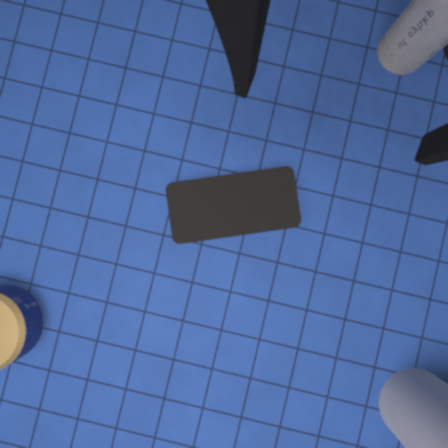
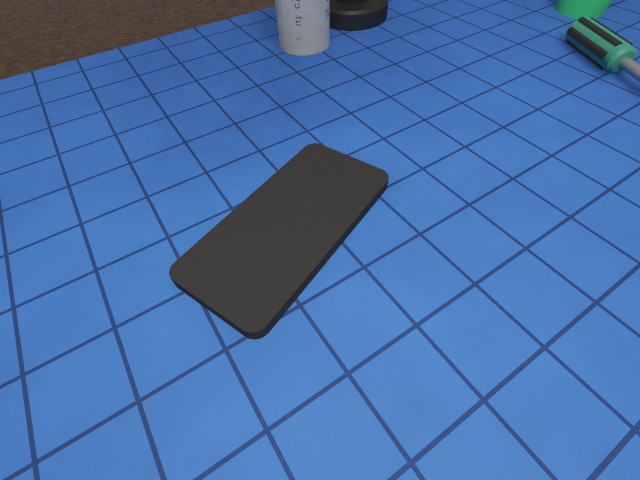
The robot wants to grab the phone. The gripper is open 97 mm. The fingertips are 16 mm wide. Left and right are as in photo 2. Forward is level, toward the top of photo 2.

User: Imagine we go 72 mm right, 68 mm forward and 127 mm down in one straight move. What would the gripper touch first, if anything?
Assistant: Nothing
